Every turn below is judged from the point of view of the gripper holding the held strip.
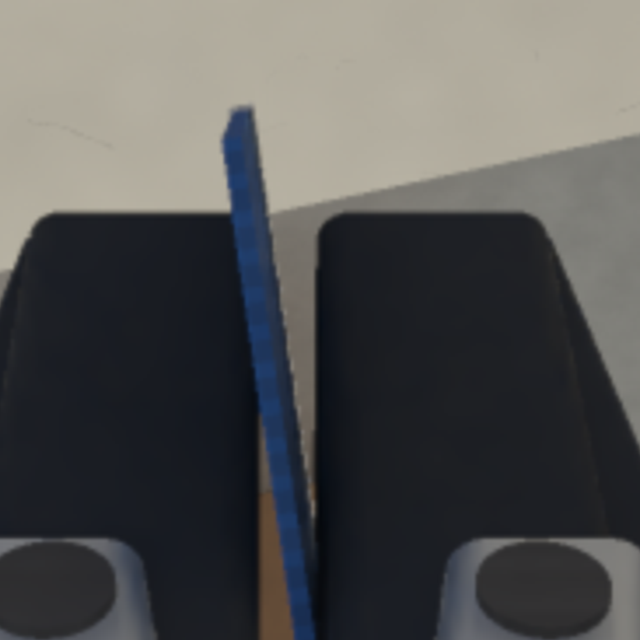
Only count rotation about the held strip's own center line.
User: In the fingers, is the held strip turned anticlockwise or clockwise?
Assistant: anticlockwise
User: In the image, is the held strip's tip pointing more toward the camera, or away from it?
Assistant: away
